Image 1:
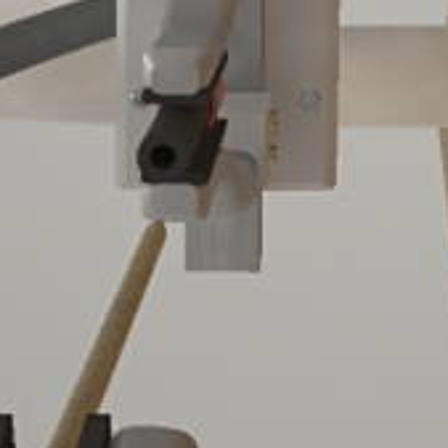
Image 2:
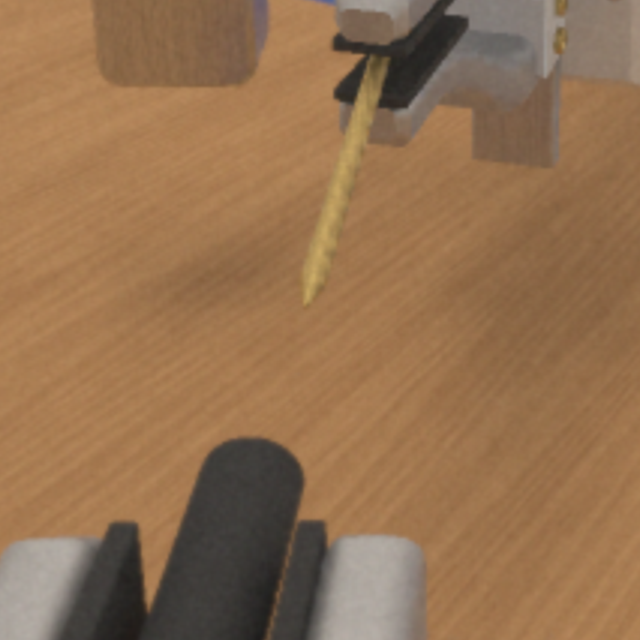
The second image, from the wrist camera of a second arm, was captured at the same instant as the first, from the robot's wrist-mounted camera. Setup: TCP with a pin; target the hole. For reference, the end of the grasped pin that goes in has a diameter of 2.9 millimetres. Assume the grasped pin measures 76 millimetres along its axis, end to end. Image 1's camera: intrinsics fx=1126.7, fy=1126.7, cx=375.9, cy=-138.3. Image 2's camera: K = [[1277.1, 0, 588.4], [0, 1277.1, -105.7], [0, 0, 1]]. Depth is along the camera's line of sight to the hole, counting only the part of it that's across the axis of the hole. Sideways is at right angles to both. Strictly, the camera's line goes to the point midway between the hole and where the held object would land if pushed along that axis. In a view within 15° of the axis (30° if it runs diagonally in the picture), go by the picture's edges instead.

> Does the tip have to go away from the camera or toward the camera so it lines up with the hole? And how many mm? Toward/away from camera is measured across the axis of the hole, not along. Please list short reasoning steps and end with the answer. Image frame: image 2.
Image 2: tip at [305, 307], hole at [252, 480]
Image 1: tip at [161, 220], hole at [162, 157]
Let g be the gap along the axis, d the offset away from image 2's camera, and s the offset to the right in image 2
s ≈ 0.1 mm
In image 2 it looks 16.3 mm out along the axis: 0.68 g - 0.73 d = 16.3
In image 1 it looks 3.4 mm across the axis (right is positive): 0.75 d + 0.67 s = 3.4
Solving: g = 28.7 mm, d = 4.4 mm
=> Toward, 4.4 mm
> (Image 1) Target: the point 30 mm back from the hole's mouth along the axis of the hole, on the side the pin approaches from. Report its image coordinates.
[126, 232]
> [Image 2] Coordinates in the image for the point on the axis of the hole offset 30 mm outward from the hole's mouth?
[317, 263]
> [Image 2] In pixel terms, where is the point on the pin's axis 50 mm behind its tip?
[370, 90]
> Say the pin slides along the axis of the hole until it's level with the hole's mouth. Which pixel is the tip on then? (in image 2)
[240, 524]
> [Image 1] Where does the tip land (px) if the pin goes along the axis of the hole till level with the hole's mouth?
[190, 150]
